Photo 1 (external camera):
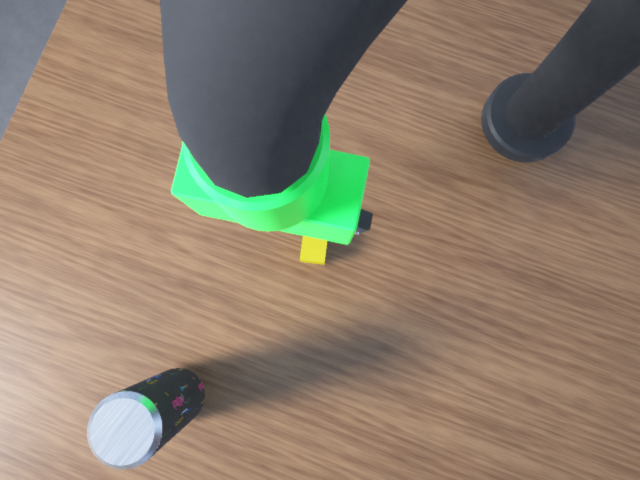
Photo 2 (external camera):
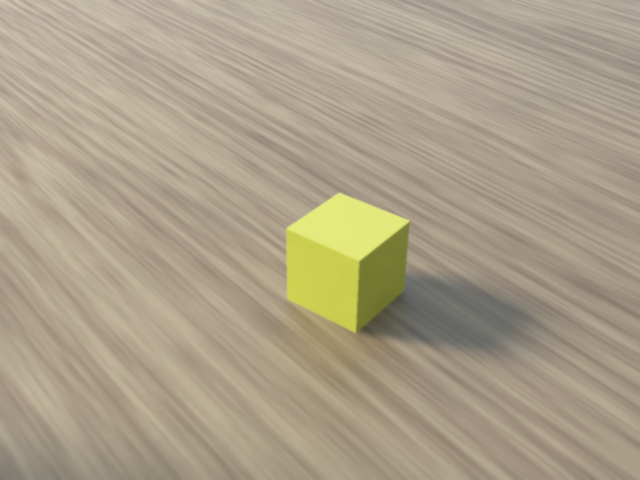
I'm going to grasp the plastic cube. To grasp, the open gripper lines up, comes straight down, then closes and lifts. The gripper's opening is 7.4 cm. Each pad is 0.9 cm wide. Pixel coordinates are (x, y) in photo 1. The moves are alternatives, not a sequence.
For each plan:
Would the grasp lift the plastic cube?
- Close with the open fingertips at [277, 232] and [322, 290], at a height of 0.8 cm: No
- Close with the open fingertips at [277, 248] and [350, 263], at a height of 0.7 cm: Yes
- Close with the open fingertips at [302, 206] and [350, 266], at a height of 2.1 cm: No
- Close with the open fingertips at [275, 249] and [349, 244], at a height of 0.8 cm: Yes
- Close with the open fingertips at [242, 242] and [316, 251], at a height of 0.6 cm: No
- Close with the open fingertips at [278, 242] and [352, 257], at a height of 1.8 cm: Yes
